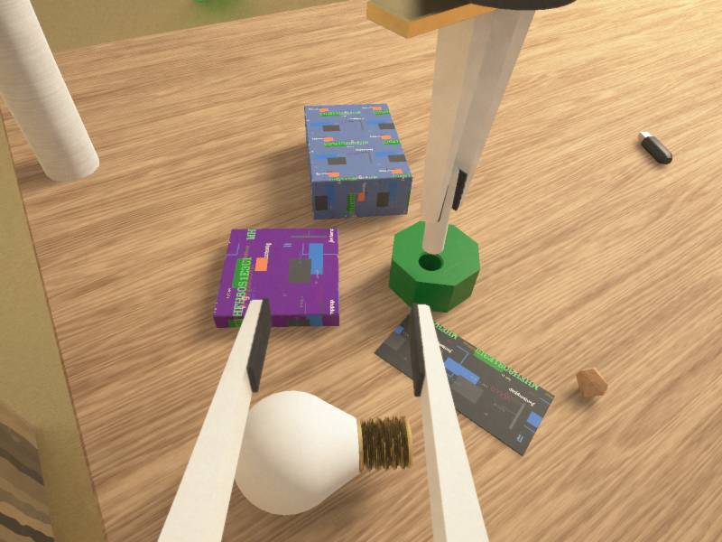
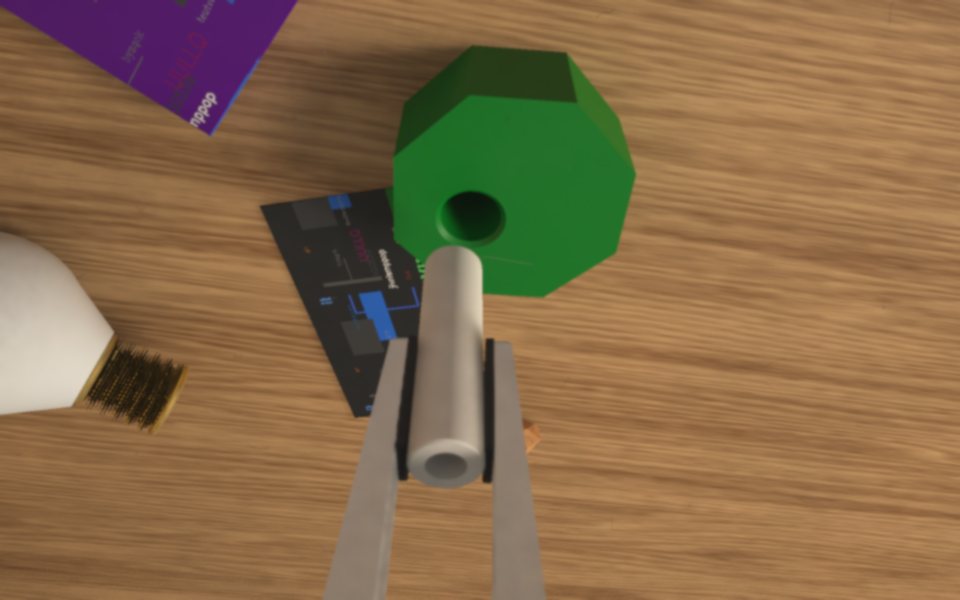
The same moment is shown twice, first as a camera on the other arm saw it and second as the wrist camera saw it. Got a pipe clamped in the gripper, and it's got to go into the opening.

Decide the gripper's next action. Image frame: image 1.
Swing the pipe's tail end 2 degrees nearer to the camera, pivoting on its tip. Move the pipe 4.4 mm further from the camera. Then slide it straight in.
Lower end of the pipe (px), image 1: (432, 246)
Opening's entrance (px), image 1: (430, 261)
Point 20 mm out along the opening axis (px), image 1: (435, 240)
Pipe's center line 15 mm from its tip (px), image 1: (436, 229)
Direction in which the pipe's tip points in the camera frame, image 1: [-0.02, 0.70, 0.71]
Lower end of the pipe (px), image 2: (453, 269)
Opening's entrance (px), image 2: (470, 219)
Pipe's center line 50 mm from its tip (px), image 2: (447, 427)
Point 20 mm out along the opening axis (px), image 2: (469, 268)
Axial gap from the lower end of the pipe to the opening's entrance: 17.9 mm
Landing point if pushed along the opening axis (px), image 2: (455, 226)
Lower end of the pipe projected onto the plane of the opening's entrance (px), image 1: (428, 265)

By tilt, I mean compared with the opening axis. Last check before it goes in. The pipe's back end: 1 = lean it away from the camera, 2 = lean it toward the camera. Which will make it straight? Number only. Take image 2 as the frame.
1

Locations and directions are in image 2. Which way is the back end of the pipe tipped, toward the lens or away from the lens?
Toward the lens

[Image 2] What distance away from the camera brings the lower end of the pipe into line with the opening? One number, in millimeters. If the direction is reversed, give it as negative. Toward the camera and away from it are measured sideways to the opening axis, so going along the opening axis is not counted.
-2.2
